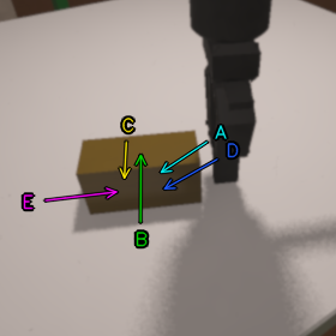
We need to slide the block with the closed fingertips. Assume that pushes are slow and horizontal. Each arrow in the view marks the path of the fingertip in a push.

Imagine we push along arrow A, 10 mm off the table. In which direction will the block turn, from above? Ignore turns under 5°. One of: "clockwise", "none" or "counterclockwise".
clockwise
